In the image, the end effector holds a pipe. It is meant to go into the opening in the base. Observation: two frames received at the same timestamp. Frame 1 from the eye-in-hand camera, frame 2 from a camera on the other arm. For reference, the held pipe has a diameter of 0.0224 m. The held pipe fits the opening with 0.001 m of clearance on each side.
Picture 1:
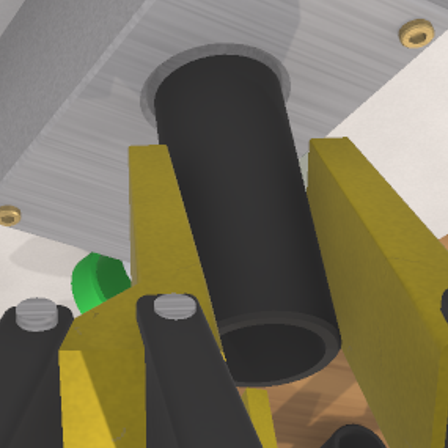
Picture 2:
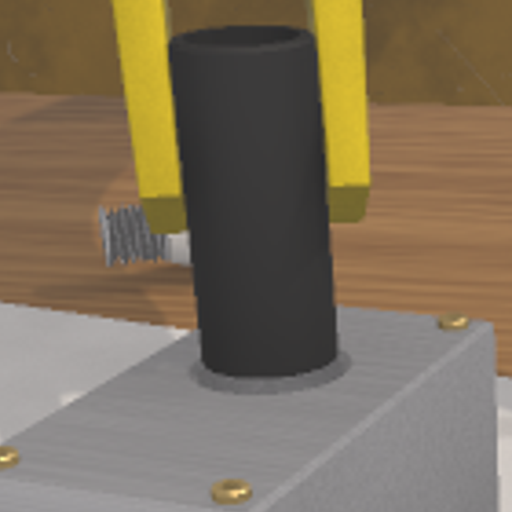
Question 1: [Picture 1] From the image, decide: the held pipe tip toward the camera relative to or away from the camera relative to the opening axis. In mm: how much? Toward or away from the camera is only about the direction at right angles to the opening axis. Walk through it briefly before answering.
Picture 1: tip at (217,98), opening at (214,96)
Picture 2: tip at (270,355), opening at (270,366)
Let g be the gap along the axis, d the offset away from picture 1's camera, and s the offset to the right in picture 1
s ≈ 0.3 mm
In picture 1 it looks 0.5 mm out along the axis: 0.75 g + 0.66 d = 0.5
In picture 2 it looks 1.7 mm out along the axis: 0.95 g - 0.32 d + 0.07 s = 1.7
Solving: g = 1.5 mm, d = -0.9 mm
Answer: Toward, 0.9 mm
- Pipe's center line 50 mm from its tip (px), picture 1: (262,351)
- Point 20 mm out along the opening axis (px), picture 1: (230,183)
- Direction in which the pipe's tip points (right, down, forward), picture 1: [0.02, -0.75, 0.67]
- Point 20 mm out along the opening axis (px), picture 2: (259,246)
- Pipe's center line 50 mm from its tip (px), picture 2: (242,39)
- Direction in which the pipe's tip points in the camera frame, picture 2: [0.02, 0.88, 0.47]
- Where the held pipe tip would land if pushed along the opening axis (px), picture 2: (271,364)
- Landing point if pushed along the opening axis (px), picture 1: (215,92)
